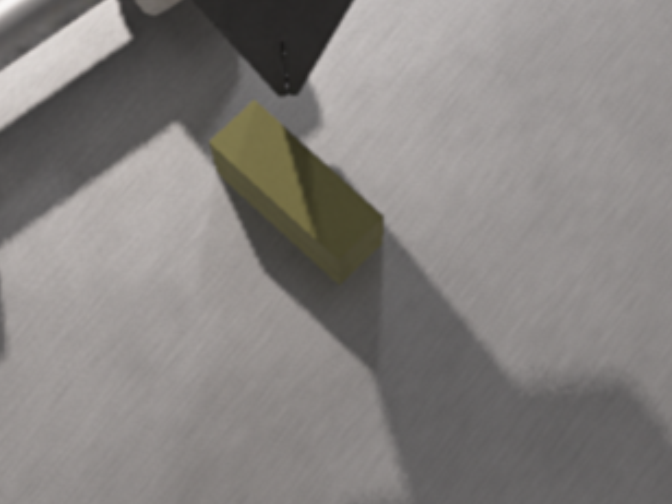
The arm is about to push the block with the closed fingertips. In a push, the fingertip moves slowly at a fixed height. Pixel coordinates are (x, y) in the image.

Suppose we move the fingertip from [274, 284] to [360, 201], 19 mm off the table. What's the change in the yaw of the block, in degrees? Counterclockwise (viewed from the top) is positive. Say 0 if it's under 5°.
44
